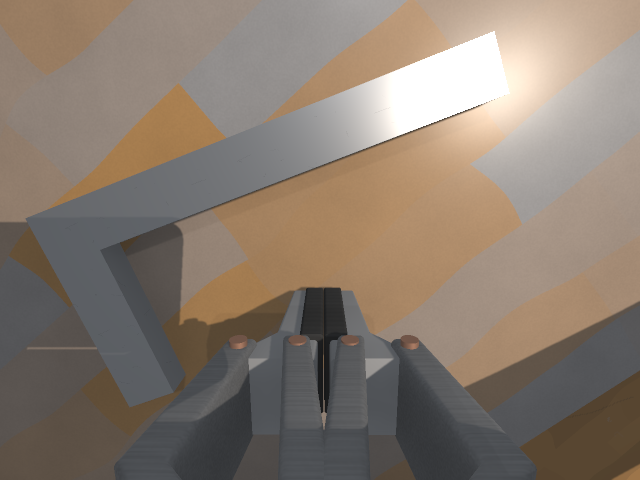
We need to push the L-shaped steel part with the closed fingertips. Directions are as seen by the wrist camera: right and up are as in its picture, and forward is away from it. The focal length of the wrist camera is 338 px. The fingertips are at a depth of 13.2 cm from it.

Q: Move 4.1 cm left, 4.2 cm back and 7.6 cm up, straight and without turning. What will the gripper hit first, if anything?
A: Nothing

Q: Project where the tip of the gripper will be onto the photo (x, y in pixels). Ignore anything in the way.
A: [171, 66]
